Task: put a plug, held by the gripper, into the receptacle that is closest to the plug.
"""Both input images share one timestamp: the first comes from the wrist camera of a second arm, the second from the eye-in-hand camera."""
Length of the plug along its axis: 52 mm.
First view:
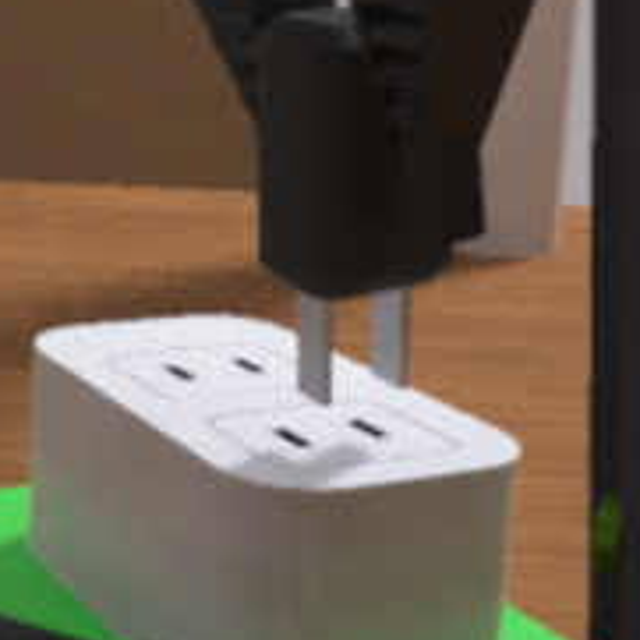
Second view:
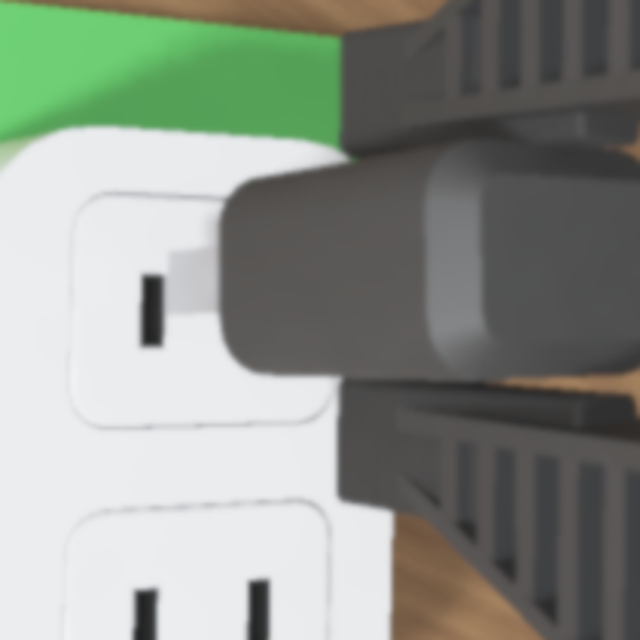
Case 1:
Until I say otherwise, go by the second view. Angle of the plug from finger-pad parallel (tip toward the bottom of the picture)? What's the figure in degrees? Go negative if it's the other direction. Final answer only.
3
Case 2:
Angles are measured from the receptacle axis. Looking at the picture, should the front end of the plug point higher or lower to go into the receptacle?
higher
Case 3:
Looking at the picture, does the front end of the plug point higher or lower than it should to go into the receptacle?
lower
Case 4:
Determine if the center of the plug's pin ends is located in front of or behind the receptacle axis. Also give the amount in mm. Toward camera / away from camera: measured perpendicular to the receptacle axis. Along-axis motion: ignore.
1 mm in front
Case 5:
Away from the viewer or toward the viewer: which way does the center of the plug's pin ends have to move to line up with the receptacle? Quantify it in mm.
1 mm away
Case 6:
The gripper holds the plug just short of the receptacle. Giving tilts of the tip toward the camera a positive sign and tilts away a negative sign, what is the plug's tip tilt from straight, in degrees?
+5°
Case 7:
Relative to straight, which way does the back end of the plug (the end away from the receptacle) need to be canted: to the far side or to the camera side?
Camera side
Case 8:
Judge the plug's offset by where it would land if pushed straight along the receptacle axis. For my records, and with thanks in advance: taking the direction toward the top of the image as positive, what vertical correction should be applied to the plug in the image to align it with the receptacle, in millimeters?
-3 mm
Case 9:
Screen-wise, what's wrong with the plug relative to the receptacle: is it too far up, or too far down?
It's too far up on the screen.
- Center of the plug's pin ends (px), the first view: [352, 391]
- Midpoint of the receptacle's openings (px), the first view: [330, 433]
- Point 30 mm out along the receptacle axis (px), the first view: [345, 224]
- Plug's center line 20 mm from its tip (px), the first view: [355, 253]
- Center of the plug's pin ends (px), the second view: [229, 283]
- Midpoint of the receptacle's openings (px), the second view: [210, 311]
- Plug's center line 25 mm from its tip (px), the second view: [370, 273]
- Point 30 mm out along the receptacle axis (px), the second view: [345, 319]
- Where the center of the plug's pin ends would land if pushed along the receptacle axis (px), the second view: [201, 282]
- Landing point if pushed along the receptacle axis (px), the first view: [348, 439]
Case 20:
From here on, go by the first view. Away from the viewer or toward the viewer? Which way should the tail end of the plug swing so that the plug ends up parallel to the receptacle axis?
Away
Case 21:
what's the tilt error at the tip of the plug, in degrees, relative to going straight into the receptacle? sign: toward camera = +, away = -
-5°
